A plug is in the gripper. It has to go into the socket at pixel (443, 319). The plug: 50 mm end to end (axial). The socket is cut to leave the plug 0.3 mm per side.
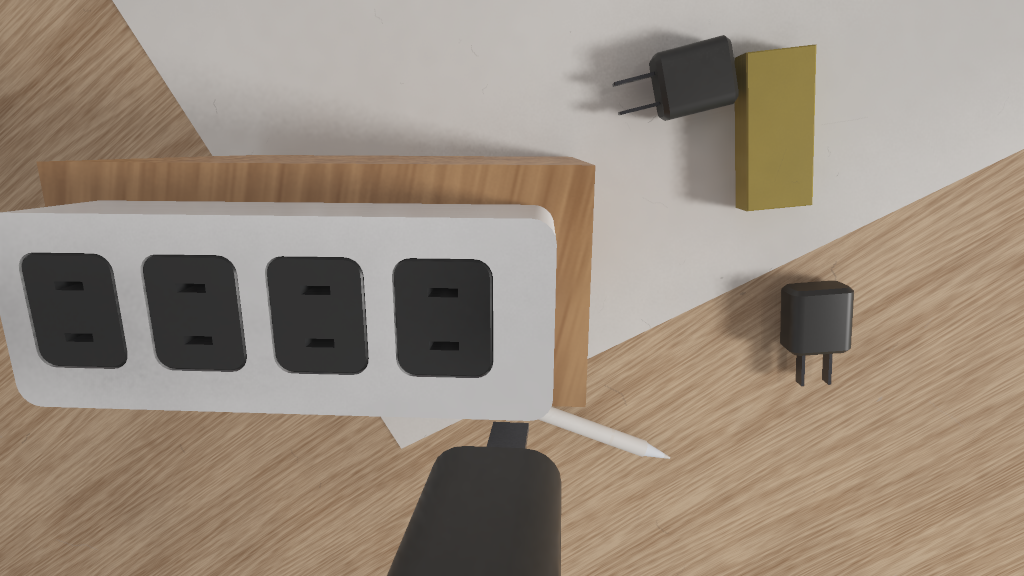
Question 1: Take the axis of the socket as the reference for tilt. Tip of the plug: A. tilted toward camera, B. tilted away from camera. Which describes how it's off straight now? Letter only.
A

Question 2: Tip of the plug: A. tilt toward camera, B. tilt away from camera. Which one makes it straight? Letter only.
B

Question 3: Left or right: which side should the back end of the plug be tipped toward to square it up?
Right

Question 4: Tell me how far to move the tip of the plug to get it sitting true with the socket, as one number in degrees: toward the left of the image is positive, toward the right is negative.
3°

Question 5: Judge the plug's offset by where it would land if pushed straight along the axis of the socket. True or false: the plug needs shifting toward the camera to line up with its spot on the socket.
True

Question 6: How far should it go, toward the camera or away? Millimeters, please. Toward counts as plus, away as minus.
+10.7 mm

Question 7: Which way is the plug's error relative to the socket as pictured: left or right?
Right
